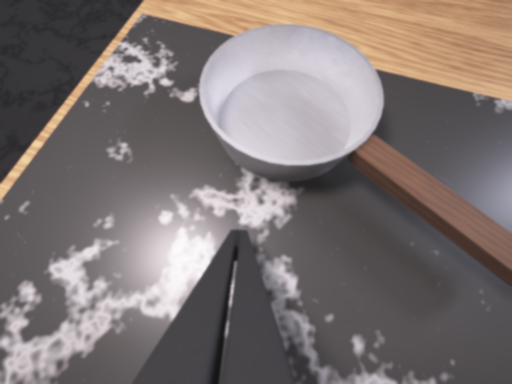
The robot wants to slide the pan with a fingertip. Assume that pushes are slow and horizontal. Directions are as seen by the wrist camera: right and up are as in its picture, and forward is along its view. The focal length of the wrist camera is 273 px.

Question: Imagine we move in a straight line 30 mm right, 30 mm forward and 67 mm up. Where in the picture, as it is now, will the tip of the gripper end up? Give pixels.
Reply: (279, 145)

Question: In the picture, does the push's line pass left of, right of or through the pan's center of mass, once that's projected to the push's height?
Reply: Through it

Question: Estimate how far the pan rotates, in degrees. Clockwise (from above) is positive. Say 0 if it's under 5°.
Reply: 0

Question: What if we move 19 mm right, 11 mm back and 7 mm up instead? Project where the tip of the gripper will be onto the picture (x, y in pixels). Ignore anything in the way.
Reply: (267, 227)

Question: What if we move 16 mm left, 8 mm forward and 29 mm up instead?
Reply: (217, 193)

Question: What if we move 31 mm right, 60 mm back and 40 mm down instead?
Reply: (298, 344)
